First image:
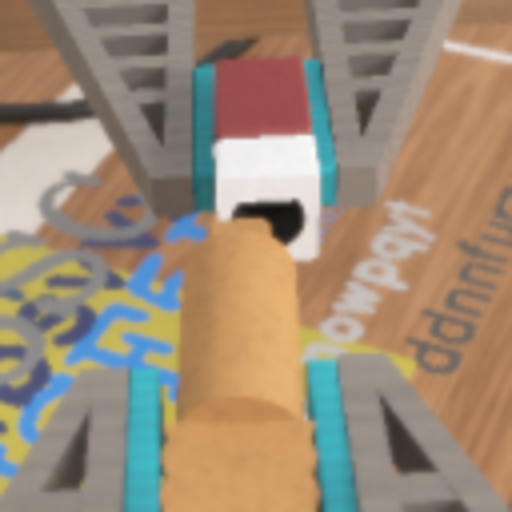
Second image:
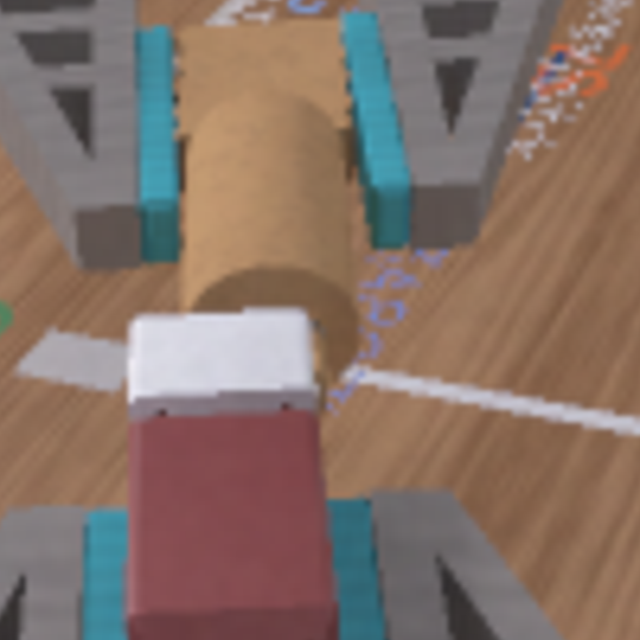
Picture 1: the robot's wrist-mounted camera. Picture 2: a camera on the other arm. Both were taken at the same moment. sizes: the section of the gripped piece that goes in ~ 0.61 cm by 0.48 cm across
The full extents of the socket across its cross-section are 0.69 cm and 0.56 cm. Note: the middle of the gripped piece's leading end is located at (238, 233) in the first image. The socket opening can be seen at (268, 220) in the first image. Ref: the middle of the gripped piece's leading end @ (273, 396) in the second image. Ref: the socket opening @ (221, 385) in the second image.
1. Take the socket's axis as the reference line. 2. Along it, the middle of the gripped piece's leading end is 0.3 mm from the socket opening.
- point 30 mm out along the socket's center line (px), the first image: (285, 453)
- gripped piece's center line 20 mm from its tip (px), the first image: (239, 383)
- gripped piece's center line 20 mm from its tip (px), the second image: (266, 208)
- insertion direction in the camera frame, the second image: [-0.02, 0.70, -0.71]
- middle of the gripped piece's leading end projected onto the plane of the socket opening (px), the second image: (273, 399)
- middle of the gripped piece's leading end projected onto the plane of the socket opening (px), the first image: (238, 231)

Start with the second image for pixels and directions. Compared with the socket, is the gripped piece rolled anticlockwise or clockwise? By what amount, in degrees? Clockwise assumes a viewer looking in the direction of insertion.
1° clockwise

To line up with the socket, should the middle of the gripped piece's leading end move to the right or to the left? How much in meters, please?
0.0028 m left

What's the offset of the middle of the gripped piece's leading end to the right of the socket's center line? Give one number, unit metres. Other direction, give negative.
+0.0028

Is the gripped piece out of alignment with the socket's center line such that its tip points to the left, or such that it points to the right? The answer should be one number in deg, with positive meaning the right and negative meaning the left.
-1

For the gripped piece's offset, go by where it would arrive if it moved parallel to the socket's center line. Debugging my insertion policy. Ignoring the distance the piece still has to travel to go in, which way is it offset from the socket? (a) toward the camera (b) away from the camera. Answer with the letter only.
b

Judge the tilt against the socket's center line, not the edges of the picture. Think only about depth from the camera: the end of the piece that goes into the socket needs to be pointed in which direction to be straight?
Away from the camera

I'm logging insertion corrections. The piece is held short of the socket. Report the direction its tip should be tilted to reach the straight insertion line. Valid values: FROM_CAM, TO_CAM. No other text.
FROM_CAM

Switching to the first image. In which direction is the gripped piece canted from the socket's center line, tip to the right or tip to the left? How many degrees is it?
1° right

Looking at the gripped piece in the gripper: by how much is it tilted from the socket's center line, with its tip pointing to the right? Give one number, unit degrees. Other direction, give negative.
+1
